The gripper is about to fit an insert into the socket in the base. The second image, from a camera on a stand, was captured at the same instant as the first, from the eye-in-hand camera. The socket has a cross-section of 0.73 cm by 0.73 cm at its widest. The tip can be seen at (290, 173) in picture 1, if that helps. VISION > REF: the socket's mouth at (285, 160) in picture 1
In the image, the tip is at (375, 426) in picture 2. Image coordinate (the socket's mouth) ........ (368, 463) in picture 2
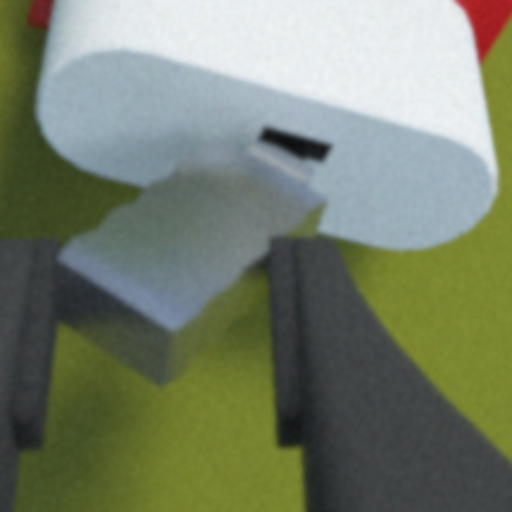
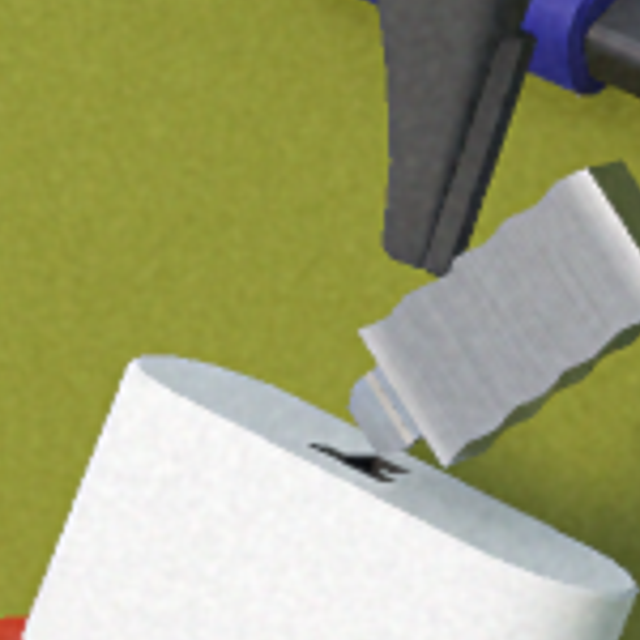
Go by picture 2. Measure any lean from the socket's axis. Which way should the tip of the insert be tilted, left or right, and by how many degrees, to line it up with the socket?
Right, 28.4 degrees
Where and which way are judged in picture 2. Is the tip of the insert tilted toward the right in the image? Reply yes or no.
no
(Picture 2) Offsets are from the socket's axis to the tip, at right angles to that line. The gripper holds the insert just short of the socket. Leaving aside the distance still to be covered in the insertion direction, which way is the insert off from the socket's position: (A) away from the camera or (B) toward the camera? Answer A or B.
B
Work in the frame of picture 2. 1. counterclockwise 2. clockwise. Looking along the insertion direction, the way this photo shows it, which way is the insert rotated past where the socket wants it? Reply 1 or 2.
1
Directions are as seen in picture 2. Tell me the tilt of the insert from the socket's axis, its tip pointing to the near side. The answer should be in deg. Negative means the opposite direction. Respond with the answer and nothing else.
-20.8
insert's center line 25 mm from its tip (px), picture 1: (134, 301)
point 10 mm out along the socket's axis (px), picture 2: (415, 344)
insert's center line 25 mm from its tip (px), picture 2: (611, 251)
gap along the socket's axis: 3.1 mm
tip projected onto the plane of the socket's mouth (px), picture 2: (360, 463)
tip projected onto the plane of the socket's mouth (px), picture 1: (289, 151)
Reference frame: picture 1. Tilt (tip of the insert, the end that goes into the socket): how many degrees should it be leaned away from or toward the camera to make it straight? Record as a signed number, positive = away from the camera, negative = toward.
-15.7°
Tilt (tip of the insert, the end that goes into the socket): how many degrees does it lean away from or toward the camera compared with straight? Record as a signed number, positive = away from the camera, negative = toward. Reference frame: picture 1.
15.7°
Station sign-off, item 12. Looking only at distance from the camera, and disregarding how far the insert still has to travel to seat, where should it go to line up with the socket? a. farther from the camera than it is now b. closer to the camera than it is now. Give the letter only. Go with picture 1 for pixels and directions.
a
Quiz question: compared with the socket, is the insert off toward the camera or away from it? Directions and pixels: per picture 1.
Toward it
